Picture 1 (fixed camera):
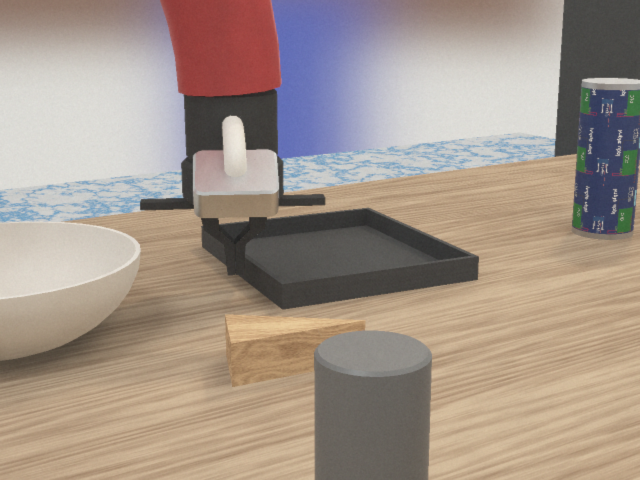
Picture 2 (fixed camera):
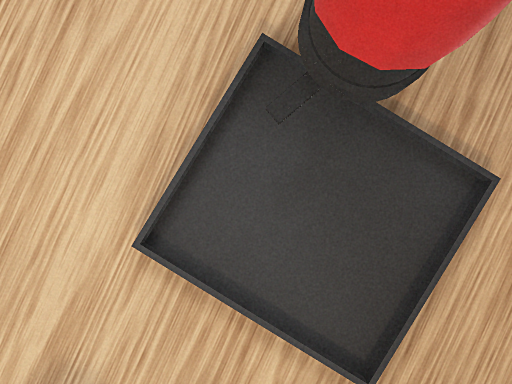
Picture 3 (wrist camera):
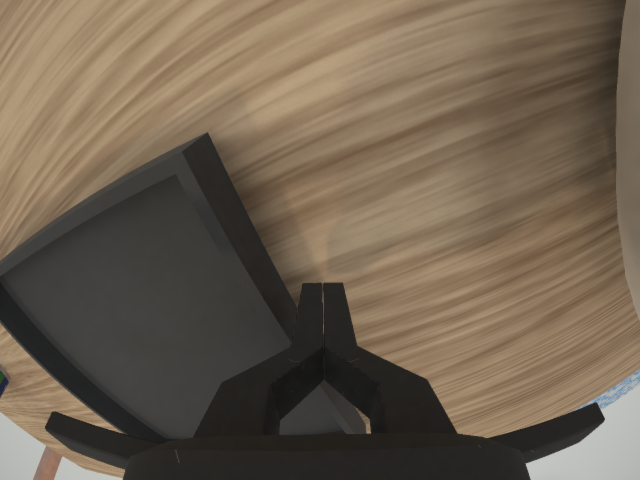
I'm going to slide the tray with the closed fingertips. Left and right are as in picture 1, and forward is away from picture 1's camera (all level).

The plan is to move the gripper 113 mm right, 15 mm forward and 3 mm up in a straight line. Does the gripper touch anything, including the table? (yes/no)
yes
